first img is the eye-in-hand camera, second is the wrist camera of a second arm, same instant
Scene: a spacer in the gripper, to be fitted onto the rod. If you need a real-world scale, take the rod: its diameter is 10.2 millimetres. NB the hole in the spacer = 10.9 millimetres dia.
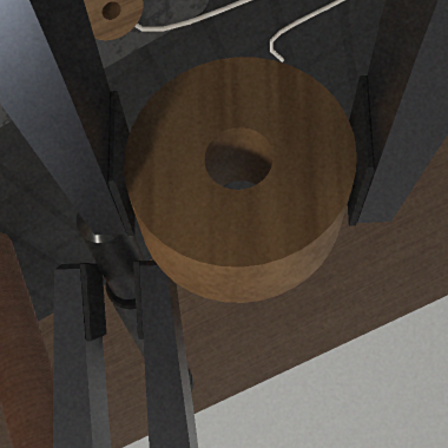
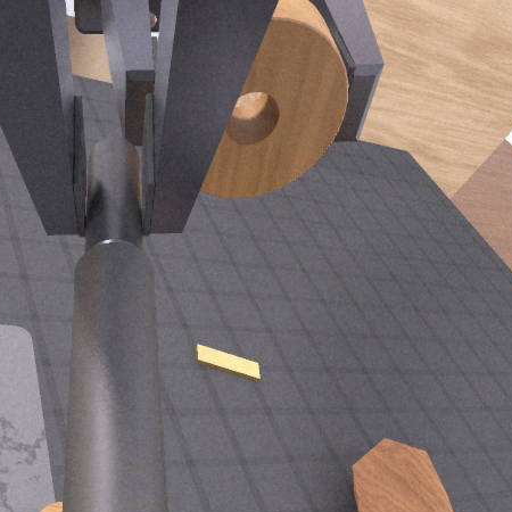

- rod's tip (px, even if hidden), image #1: [98, 213]
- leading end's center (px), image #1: [239, 207]
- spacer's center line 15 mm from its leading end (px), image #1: [238, 159]
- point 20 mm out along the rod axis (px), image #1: [70, 152]
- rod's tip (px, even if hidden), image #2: [113, 155]
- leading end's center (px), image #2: [251, 119]
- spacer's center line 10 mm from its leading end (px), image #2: [245, 94]
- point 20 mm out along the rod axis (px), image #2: [113, 104]
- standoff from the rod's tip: 6.1 mm
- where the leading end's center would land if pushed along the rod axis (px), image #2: [255, 136]
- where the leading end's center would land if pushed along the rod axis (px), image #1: [240, 224]
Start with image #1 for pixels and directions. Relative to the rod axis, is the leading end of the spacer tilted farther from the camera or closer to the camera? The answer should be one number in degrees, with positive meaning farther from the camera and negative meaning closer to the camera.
0
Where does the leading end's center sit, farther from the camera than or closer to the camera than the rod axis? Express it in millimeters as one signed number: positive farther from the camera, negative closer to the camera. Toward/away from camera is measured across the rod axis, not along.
-9.6
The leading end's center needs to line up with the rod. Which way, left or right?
left
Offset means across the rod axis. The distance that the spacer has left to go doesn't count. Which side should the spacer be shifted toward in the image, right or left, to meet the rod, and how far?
Left, 26.1 mm
